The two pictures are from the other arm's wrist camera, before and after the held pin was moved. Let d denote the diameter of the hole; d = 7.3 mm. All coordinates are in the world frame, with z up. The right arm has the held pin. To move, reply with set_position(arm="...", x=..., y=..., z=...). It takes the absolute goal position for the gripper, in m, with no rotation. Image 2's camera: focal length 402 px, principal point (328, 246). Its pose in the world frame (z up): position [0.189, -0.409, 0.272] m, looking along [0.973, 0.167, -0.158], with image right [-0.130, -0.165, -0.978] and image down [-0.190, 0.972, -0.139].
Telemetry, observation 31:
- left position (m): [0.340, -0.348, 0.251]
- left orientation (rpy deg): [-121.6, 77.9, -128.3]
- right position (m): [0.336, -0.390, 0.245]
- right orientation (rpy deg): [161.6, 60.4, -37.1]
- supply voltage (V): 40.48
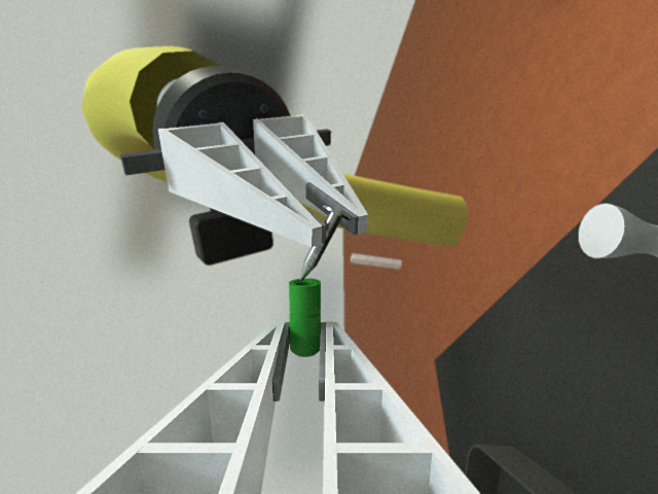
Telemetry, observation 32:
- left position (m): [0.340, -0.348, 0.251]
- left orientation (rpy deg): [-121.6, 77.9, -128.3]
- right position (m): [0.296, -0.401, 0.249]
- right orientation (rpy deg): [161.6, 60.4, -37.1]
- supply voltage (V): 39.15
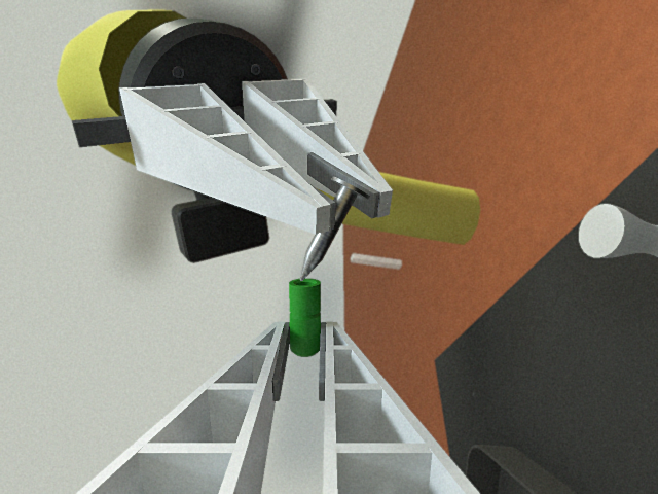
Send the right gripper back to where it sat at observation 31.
set_position(arm="right", x=0.336, y=-0.390, z=0.245)
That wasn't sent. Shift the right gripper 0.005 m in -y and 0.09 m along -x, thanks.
set_position(arm="right", x=0.206, y=-0.406, z=0.249)
